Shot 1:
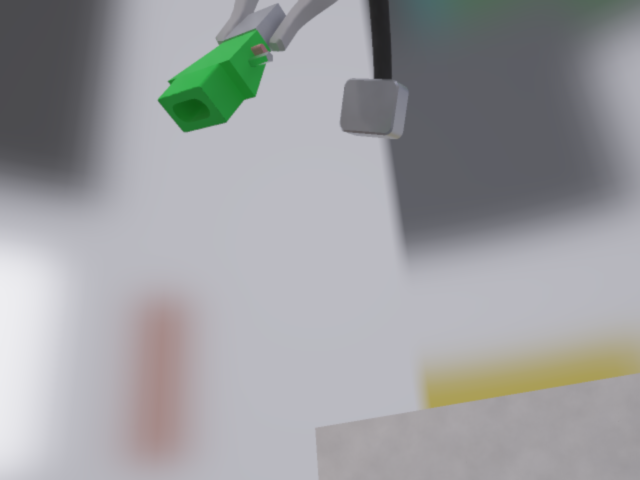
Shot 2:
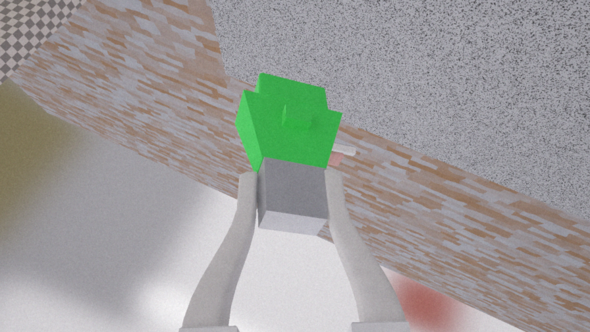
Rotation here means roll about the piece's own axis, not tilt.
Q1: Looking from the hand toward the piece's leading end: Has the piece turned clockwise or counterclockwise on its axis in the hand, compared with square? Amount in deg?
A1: Clockwise, 18°
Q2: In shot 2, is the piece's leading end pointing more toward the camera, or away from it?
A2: Away
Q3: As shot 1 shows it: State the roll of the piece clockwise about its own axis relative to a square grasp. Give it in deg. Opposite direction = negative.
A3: -18
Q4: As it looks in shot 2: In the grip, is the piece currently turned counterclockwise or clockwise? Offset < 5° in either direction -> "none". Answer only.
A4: Clockwise
